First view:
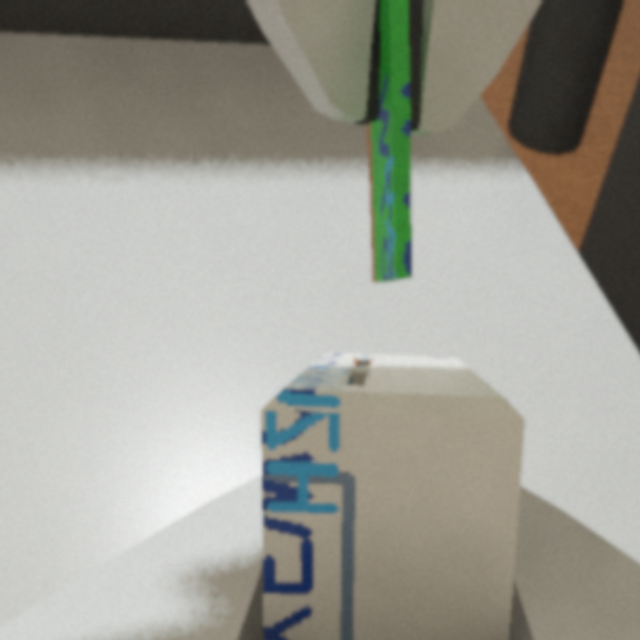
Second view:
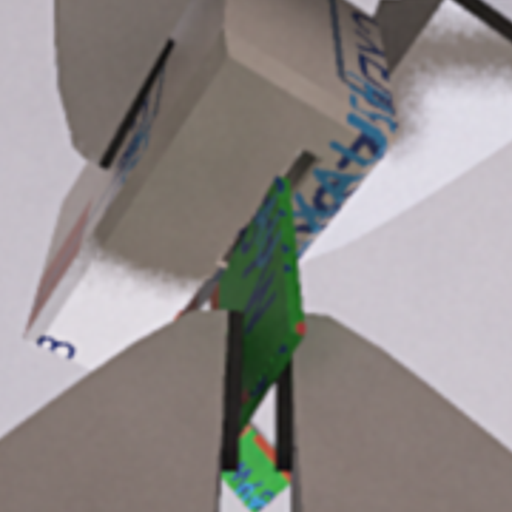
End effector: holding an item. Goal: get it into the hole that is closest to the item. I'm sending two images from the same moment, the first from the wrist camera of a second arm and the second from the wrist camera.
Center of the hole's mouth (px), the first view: [357, 375]
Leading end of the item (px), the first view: [390, 280]
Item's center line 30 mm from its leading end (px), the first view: [384, 32]
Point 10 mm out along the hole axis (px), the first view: [358, 303]
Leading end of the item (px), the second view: [247, 241]
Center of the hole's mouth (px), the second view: [267, 213]
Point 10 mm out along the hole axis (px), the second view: [266, 250]
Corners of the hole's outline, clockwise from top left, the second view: [303, 151], [317, 159], [233, 269], [220, 262]
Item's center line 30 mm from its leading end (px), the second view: [254, 388]
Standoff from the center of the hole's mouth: 13.2 mm
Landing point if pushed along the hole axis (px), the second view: [249, 192]
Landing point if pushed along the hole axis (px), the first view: [387, 378]
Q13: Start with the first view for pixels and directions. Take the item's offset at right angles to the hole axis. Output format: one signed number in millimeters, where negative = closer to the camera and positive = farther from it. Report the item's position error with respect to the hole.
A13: -1.8
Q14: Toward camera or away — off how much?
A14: 1.8 mm toward the camera.
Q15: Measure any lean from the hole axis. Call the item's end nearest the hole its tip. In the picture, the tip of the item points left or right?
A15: right
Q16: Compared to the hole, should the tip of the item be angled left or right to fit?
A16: Left.
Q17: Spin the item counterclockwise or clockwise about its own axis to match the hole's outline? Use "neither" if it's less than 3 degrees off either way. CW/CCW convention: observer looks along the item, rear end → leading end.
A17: Clockwise
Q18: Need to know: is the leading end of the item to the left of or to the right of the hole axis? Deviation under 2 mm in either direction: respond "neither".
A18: Right
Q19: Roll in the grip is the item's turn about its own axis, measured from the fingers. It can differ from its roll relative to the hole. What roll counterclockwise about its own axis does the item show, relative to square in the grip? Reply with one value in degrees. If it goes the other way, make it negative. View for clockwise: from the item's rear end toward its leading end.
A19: -23
